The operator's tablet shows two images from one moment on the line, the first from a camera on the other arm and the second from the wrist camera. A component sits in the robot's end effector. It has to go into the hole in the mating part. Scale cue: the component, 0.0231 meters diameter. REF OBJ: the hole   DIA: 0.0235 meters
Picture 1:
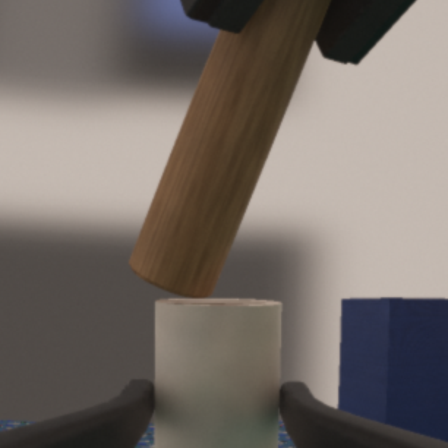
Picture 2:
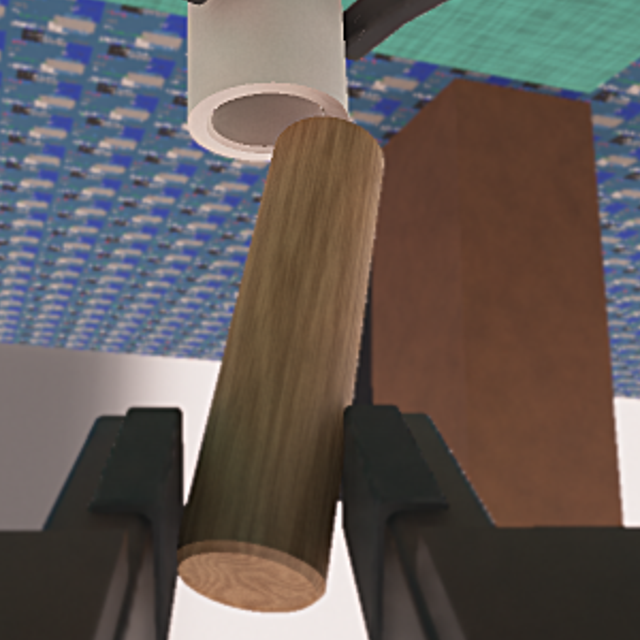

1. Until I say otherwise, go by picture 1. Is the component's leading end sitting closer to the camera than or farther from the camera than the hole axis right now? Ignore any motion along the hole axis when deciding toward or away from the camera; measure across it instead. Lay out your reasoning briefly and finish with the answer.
Picture 1: leading end at (169, 281), hole at (218, 301)
Picture 2: leading end at (328, 155), hole at (267, 125)
Let g be the gap along the axis, d the offset away from picture 1's camera, and s the offset to the right in picture 1
s ≈ -12.9 mm
In picture 1 it looks 5.1 mm out along the axis: 1.0 g + 0.06 d = 5.1
In picture 2 it looks 12.5 mm across the axis (right is positive): -0.53 d - 0.85 s = 12.5
Solving: g = 5.3 mm, d = -2.9 mm
=> Closer
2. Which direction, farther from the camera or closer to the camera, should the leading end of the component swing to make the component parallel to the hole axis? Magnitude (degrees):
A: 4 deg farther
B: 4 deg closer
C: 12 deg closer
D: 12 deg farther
C
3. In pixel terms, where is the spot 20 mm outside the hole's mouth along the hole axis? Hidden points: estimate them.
(219, 226)
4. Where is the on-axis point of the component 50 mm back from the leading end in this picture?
(241, 99)
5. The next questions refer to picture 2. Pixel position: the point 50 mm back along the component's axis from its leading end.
(292, 347)
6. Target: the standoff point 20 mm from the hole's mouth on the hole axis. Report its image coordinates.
(270, 214)
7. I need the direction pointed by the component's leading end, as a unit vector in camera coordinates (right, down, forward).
[0.18, -0.75, 0.63]
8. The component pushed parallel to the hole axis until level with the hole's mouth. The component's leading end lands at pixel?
(327, 133)
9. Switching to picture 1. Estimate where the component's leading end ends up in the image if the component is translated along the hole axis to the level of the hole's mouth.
(169, 301)
